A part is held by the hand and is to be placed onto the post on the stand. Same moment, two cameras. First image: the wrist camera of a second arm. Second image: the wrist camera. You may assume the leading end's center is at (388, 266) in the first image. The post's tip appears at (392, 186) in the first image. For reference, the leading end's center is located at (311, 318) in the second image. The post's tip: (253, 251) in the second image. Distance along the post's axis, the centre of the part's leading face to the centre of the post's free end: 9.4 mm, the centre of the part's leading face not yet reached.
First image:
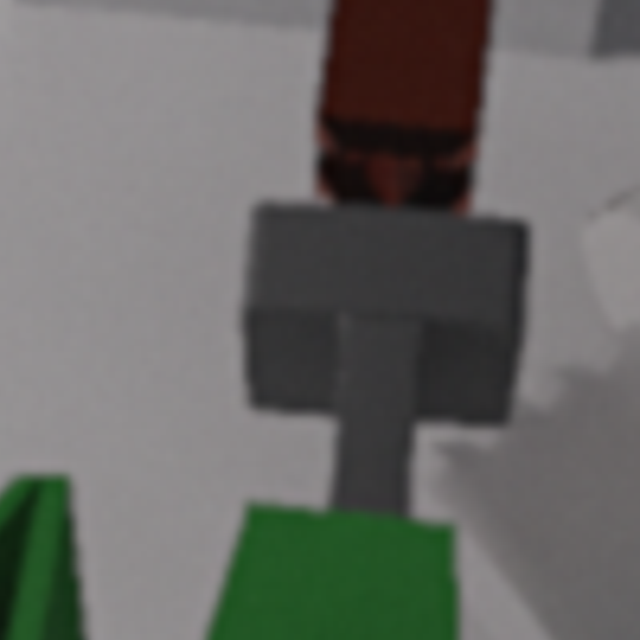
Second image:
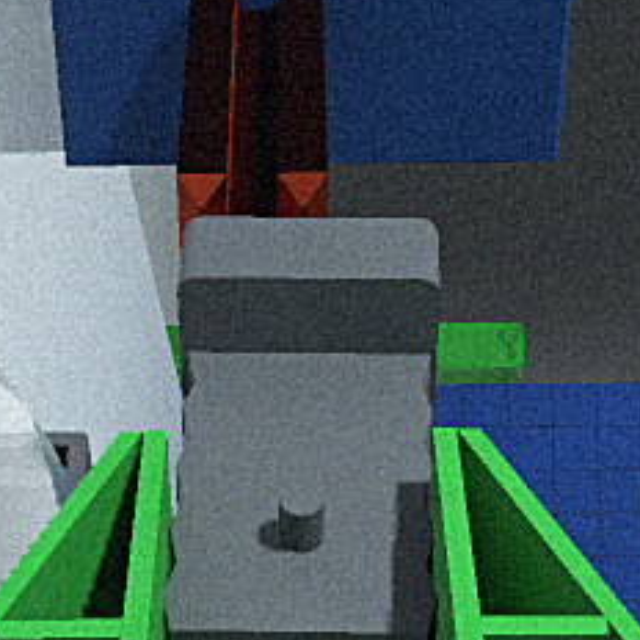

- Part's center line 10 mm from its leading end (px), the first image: (379, 391)
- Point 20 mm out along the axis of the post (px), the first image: (363, 422)
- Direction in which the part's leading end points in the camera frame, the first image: [0.07, -0.95, 0.29]
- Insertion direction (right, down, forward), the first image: [0.11, -0.94, 0.32]
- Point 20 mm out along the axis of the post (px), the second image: (250, 391)
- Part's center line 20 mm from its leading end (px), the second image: (305, 479)
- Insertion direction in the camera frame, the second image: [0.01, -0.66, 0.75]
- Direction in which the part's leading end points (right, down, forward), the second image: [0.04, -0.69, 0.73]
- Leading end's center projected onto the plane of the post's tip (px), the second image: (310, 256)
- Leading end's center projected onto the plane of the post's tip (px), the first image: (401, 156)

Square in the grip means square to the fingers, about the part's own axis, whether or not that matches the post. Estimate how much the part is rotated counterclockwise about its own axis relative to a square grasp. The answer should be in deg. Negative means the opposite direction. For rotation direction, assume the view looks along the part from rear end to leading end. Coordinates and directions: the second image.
0

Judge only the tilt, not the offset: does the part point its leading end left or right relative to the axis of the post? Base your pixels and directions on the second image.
Right

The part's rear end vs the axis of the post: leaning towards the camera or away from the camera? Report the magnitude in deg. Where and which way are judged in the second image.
2° away

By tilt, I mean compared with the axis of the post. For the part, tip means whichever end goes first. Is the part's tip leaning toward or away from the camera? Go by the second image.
It's leaning toward the camera.
